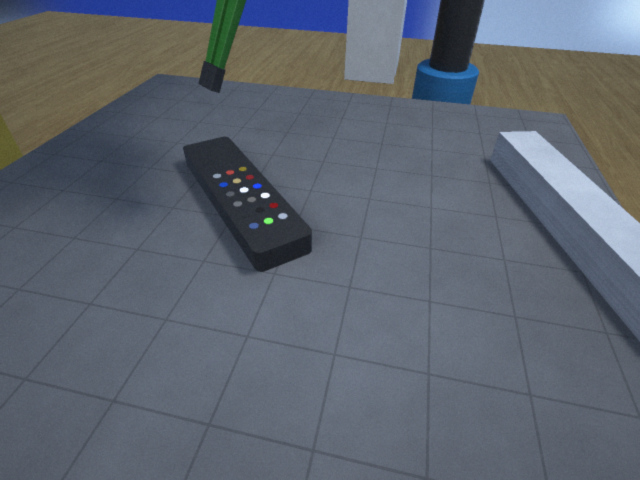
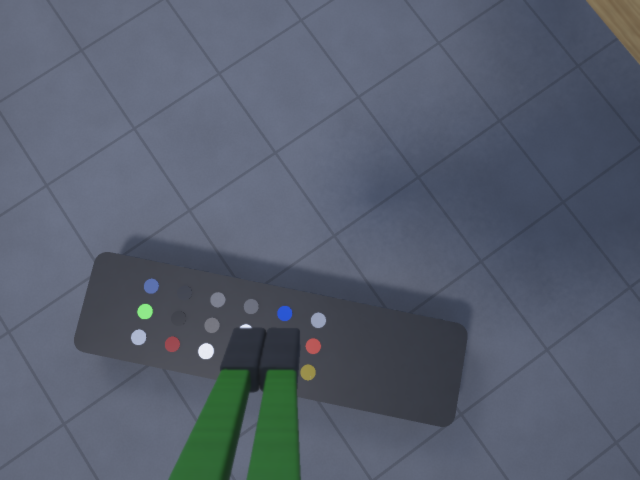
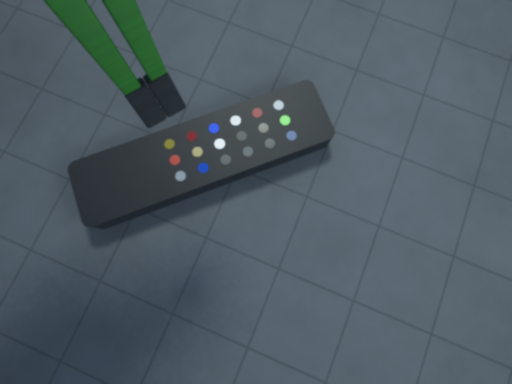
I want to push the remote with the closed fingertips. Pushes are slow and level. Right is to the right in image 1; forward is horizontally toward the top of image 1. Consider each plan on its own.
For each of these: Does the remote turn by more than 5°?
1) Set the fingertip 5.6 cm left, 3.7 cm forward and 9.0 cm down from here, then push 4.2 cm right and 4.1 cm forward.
Yes.
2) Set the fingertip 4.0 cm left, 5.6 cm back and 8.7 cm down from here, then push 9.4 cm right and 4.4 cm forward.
Yes.
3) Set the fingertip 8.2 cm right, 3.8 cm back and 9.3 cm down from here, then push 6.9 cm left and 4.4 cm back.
Yes.
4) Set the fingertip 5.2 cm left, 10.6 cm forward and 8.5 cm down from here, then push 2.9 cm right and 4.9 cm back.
No.
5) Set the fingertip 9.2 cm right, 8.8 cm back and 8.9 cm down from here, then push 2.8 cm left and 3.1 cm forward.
No.
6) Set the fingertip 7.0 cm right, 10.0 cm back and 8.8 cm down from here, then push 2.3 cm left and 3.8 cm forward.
No.
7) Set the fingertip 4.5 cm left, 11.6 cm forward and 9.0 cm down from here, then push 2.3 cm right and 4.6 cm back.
No.
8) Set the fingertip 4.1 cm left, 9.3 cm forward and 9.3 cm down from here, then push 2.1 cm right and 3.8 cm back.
No.
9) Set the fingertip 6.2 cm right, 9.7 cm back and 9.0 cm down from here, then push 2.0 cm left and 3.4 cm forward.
No.
